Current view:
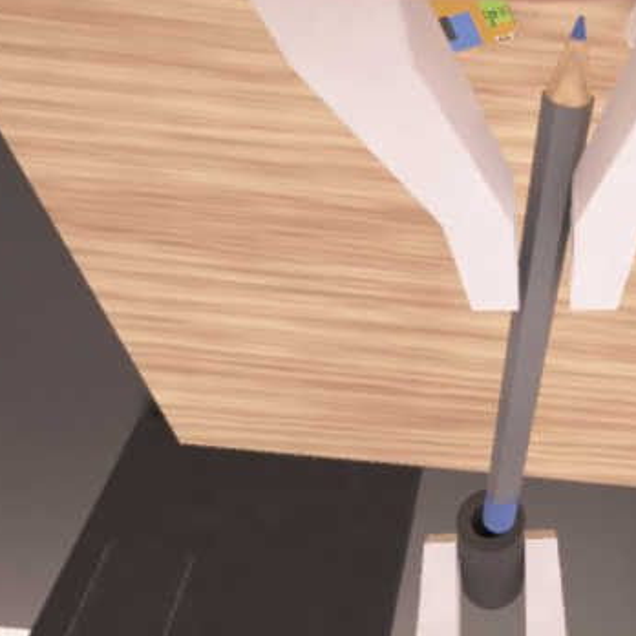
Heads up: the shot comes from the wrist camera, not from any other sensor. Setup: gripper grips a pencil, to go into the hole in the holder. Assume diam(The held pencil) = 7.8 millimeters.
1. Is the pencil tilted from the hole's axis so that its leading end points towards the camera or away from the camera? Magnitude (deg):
Away, 1°
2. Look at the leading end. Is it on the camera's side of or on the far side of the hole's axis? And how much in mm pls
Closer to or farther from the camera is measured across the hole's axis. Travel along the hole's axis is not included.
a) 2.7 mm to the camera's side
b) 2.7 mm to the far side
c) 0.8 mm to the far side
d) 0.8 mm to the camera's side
a
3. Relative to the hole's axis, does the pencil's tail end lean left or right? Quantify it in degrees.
Right, 6°
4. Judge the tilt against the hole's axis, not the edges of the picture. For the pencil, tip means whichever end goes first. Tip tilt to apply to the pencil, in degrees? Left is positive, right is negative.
-6°
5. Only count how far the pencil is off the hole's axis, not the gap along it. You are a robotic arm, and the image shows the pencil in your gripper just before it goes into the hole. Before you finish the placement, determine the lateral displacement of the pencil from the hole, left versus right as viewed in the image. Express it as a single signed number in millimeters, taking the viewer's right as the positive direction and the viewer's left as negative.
+2.0 mm
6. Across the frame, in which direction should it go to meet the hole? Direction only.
left
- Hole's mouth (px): (490,519)
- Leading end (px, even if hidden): (498,519)
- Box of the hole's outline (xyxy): [471, 501, 509, 537]
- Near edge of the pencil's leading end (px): (498,530)
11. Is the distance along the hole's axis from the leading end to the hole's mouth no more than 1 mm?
No
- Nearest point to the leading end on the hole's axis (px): (490,509)
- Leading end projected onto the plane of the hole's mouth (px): (498,528)
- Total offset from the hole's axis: 3.4 mm
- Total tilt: 6°
